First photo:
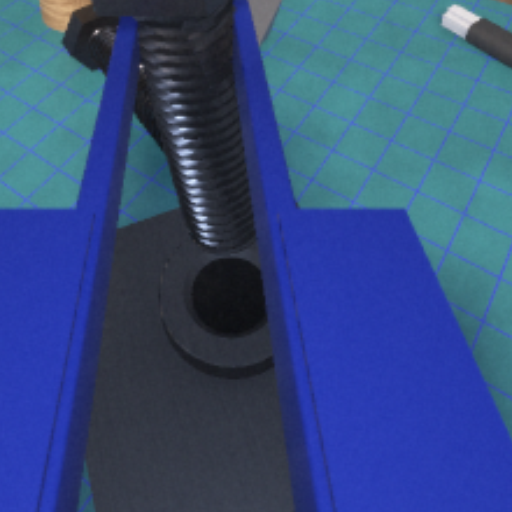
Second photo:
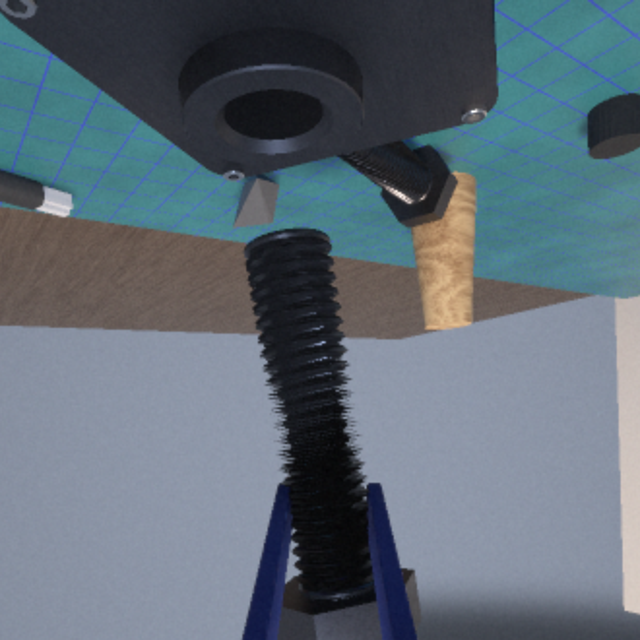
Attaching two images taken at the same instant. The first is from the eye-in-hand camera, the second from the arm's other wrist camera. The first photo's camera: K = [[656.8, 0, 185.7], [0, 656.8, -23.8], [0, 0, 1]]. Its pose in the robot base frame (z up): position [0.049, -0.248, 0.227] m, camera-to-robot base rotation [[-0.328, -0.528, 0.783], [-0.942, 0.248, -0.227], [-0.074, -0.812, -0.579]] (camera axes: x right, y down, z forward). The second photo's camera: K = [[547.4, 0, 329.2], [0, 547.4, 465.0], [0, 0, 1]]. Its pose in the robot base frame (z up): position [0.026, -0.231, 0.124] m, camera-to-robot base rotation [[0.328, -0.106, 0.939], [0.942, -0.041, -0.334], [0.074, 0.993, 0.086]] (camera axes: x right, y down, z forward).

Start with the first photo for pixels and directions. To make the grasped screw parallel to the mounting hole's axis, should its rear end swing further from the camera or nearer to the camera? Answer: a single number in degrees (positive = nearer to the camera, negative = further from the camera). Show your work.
Leading end at (225,219)
50 mm back along its center line: (194,71)
If it were straight, that would be at (214,69)
The difference has a component of 0.6 px nearer to the camera
At about 3.5 px/mm, that's 0.6 / 3.5 = 0.2 mm
Its rear end leans asin(0.2 / 50) = 0° that way
Answer: 0

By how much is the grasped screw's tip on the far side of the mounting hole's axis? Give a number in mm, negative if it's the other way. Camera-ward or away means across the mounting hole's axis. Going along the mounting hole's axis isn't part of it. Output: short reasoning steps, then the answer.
The first photo: leading end at (225,219), mounting hole at (230,289)
The second photo: leading end at (286,243), mounting hole at (274,125)
Let g be the gap along the axis, d the offset away from the first photo's camera, and s the offset to the right in the first photo
s ≈ -0.2 mm
In the first photo it looks 15.3 mm out along the axis: 0.48 g + 0.87 d = 15.3
In the second photo it looks 22.1 mm out along the axis: 0.89 g + 0.45 d + 0.03 s = 22.1
Solving: g = 22.1 mm, d = 5.4 mm
Answer: 5.4

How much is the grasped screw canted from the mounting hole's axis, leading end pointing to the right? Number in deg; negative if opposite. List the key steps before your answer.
Leading end at (225,219)
50 mm back along its center line: (194,71)
If it were straight, that would be at (214,69)
The difference has a component of 20.5 px to the left
At about 5.03 px/mm, that's 20.5 / 5.03 = 4.1 mm
Its rear end leans asin(4.1 / 50) = 5° that way, so its leading end points to the right
Answer: 5
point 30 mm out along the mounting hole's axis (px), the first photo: (225,219)
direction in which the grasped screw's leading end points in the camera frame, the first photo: [0.16, 0.80, 0.58]
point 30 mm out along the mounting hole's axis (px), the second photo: (286,274)
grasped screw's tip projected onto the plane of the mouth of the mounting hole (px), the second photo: (278,137)
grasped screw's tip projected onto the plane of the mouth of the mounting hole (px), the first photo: (228,270)

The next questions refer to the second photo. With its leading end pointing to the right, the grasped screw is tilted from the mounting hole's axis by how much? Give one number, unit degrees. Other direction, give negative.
-5

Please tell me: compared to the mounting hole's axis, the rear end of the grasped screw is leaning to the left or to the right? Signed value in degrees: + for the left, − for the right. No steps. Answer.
-5
